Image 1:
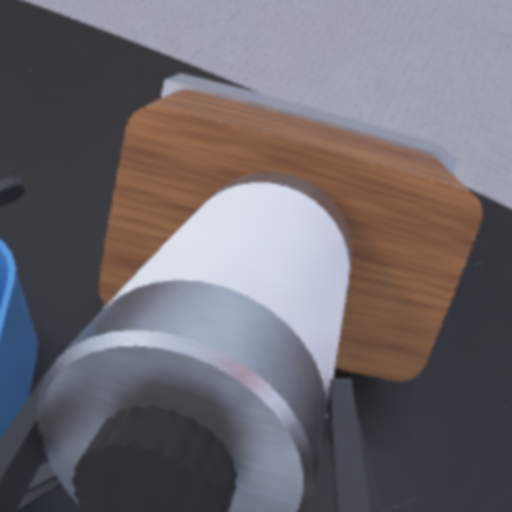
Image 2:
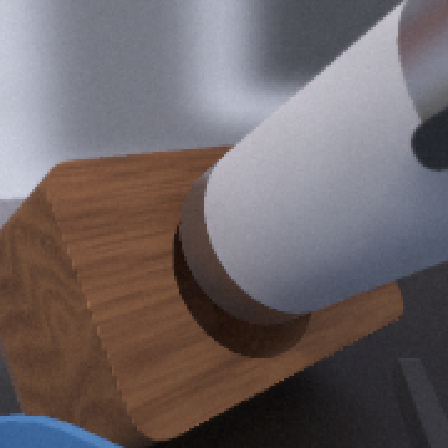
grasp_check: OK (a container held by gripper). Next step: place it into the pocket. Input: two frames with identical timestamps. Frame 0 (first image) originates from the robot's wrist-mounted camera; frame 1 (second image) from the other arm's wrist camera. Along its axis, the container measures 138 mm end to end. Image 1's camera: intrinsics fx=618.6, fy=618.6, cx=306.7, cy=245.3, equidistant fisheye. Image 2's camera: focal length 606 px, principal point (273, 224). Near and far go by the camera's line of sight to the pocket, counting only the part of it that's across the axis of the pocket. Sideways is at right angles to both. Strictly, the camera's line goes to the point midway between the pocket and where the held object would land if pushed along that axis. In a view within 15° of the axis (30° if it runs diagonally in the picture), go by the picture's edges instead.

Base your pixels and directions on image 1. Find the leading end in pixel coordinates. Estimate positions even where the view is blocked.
(273, 247)

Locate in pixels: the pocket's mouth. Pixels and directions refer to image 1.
(257, 261)

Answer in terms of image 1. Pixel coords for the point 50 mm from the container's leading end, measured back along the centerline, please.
(244, 303)

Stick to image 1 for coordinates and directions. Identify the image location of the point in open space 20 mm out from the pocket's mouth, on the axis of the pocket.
(253, 281)

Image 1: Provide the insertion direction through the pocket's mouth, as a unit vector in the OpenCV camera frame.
[0.00, -0.34, 0.94]

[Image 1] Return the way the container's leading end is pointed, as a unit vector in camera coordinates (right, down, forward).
[0.12, -0.34, 0.93]

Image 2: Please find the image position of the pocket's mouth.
(248, 272)

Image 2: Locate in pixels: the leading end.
(254, 242)

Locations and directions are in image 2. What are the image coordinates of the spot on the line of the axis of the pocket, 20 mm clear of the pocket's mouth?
(284, 251)

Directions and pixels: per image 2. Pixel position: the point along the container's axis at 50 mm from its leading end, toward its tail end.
(346, 187)

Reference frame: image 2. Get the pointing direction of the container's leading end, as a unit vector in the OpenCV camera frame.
[-0.56, 0.34, 0.76]

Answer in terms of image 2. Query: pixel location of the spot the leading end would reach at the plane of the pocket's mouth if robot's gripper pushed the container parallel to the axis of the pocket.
(246, 246)

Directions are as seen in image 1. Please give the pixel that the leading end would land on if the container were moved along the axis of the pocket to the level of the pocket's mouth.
(273, 243)

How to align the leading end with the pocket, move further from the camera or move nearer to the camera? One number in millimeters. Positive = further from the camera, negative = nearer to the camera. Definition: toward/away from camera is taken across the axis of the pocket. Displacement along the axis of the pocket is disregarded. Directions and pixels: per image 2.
-5.7

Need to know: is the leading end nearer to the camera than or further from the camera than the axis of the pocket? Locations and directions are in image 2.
further

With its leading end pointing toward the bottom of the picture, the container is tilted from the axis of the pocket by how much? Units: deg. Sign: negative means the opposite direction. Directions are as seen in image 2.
-1

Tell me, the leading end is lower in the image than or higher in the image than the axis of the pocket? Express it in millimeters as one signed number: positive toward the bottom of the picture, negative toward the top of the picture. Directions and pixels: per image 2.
-7.9

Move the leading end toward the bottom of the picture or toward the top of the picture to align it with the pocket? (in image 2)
down

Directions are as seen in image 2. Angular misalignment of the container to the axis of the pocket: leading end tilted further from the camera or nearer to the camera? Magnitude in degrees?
further, 7°

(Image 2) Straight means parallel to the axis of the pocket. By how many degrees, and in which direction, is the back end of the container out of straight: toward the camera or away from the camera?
7°, toward the camera
